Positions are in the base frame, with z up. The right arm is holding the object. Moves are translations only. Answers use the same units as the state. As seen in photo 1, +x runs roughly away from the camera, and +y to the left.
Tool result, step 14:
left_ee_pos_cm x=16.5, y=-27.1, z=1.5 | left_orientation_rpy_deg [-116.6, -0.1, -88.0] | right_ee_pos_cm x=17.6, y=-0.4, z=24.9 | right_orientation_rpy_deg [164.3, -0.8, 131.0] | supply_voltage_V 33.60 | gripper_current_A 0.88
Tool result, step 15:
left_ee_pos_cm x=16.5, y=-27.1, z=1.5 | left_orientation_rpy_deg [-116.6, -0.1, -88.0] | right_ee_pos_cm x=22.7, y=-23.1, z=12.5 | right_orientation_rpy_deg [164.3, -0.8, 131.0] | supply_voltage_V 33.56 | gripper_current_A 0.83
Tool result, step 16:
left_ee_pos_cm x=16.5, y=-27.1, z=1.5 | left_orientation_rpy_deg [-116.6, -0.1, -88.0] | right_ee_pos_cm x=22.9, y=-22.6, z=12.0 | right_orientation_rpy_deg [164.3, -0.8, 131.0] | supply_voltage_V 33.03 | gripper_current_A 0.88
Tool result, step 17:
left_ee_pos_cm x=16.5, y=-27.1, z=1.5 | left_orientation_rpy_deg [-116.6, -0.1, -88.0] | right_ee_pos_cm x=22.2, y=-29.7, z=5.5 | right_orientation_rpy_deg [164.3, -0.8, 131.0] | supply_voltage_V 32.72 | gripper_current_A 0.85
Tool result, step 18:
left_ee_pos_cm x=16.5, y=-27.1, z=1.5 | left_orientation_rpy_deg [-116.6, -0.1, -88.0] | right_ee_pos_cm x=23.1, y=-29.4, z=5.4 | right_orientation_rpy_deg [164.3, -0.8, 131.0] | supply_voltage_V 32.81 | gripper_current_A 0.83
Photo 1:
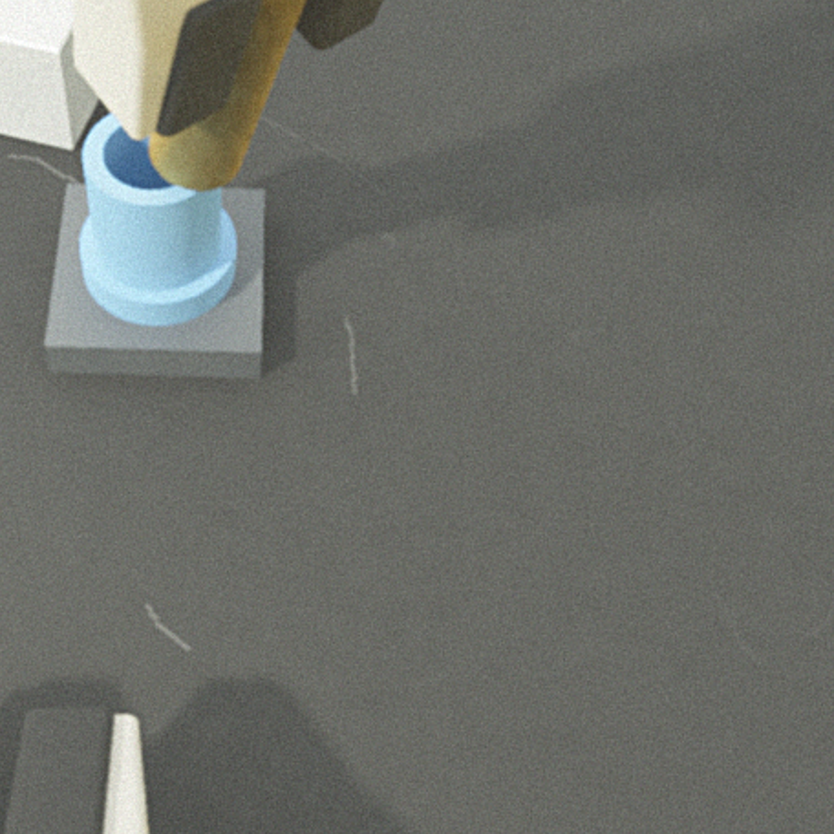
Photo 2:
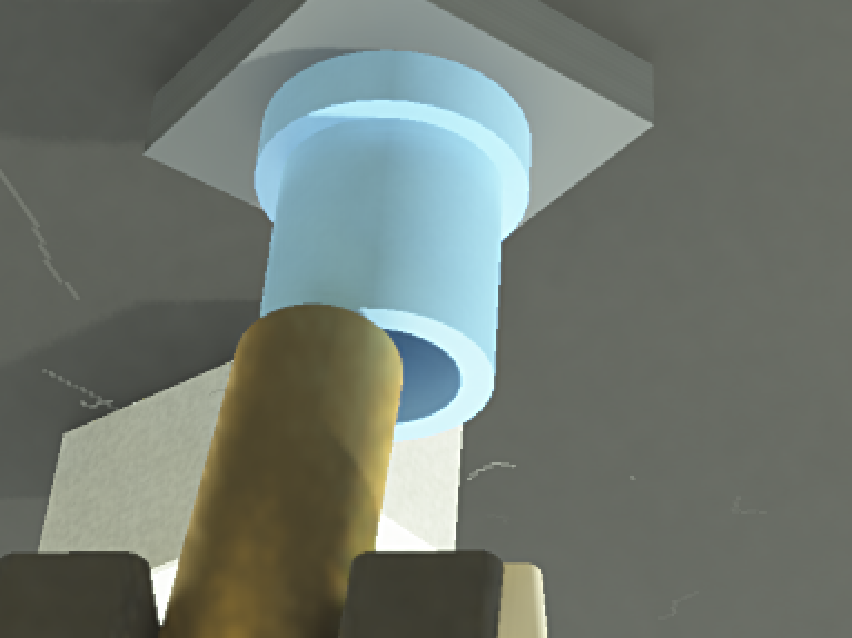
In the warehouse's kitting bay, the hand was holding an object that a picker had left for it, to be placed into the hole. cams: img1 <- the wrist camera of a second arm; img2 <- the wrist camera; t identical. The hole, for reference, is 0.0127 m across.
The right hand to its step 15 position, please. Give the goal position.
x=22.7, y=-23.1, z=12.5

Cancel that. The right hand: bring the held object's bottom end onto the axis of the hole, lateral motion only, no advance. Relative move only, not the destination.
x=0.1, y=0.5, z=0.0
